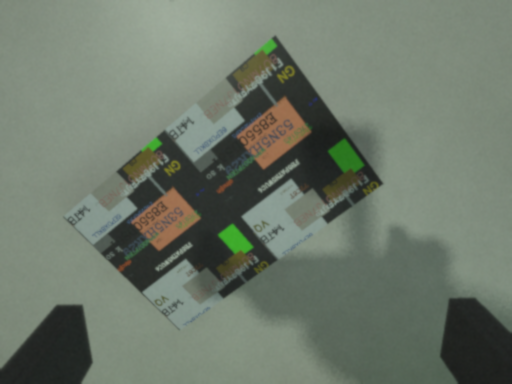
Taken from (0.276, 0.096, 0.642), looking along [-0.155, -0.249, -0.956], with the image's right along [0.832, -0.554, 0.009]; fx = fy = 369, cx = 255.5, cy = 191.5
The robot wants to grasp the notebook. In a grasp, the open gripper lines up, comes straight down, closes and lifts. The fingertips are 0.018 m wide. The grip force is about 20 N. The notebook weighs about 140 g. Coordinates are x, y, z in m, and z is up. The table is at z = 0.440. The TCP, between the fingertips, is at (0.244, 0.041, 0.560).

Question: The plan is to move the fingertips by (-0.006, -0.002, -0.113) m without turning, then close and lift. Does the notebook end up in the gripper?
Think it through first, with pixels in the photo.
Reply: Open fingertips: (168, 207) and (334, 204)
Their height above the table: 0.007 m
Way in: a finger hits the notebook at (339, 214).
Answer: No
